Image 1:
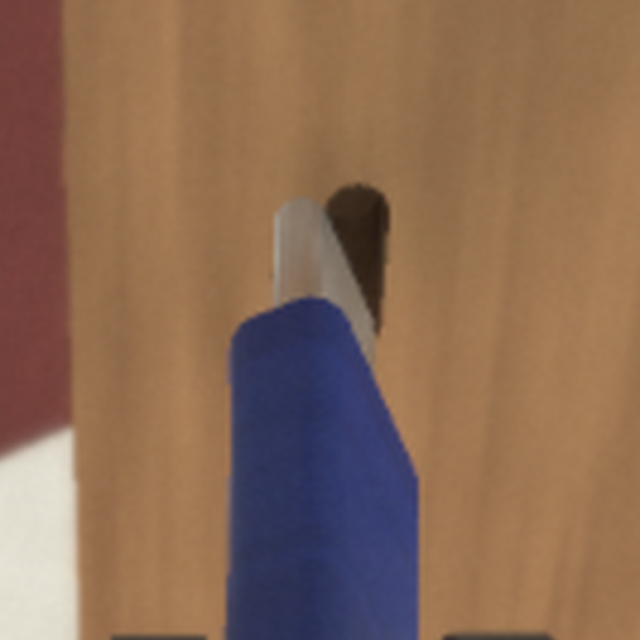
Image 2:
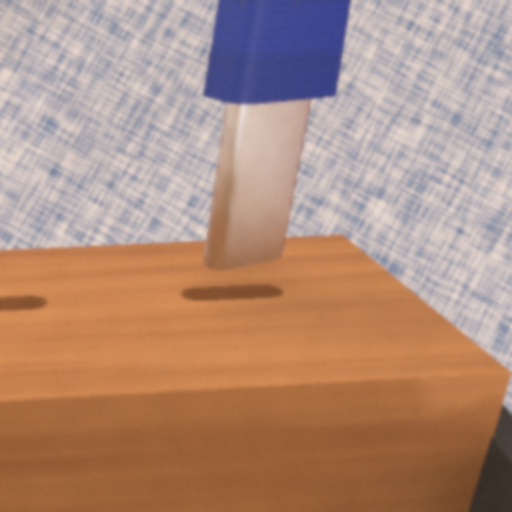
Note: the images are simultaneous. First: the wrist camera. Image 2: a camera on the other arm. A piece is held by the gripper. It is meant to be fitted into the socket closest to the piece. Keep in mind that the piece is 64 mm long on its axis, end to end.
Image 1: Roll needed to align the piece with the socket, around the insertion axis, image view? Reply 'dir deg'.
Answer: cw 24.8

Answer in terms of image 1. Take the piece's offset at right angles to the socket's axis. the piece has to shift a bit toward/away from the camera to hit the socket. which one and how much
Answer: away, 1.5 mm

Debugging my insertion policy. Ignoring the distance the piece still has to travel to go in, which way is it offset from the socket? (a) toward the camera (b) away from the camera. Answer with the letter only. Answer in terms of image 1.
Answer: a

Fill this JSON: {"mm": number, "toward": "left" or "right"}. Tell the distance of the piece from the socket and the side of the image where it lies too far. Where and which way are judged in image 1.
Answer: {"mm": 1.6, "toward": "left"}

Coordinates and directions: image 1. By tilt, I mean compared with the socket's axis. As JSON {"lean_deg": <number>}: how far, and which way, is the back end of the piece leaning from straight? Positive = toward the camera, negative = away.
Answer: {"lean_deg": 2.6}

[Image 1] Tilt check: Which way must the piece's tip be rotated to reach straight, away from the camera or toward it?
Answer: The tip must be rotated 2.6° toward the camera.

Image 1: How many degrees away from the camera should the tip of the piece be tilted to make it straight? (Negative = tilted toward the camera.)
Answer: -2.6°
